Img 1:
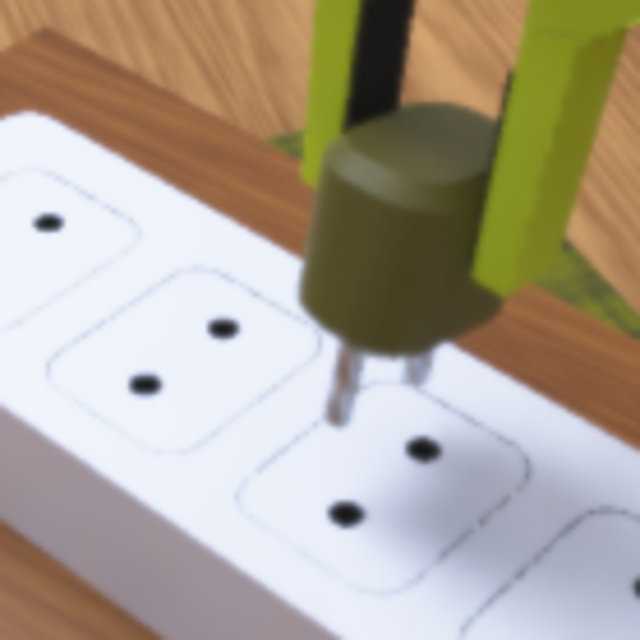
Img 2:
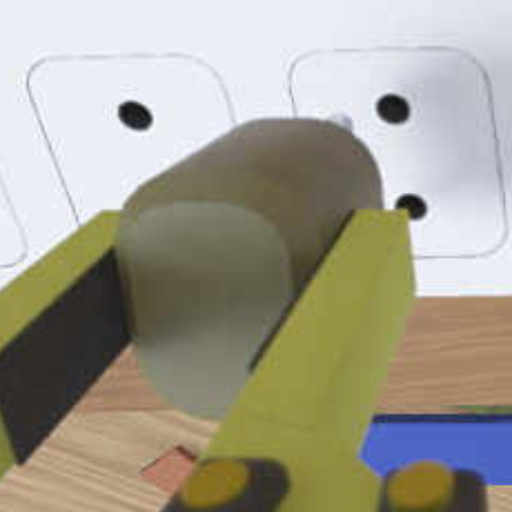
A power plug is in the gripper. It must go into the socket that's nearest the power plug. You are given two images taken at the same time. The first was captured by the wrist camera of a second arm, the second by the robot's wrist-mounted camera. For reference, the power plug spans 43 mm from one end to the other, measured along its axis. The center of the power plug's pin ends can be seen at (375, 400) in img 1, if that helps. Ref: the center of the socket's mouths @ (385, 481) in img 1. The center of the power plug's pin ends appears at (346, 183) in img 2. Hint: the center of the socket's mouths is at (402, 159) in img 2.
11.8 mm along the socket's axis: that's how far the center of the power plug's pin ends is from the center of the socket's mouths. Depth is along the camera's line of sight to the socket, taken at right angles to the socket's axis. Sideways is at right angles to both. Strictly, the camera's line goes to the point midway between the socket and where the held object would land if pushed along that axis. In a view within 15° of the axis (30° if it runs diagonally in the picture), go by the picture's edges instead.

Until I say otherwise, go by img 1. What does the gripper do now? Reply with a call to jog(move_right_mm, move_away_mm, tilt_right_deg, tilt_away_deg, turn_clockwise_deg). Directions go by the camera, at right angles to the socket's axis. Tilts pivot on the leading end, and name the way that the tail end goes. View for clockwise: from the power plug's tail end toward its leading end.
jog(2.8, -5.2, -6, -10, -2)

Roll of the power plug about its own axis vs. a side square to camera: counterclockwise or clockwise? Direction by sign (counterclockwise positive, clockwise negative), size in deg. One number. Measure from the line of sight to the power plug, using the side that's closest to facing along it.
-31.9
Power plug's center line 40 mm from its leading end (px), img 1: (434, 159)
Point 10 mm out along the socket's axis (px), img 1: (390, 434)
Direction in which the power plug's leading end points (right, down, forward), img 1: [-0.13, 0.77, 0.63]
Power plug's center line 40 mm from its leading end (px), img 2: (226, 301)
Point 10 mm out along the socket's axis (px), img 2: (386, 191)
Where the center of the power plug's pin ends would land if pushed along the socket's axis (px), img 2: (368, 146)
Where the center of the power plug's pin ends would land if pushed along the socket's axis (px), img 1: (370, 456)

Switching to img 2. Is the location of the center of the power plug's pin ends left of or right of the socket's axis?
Left

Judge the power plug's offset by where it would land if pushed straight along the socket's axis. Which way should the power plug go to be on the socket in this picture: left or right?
right
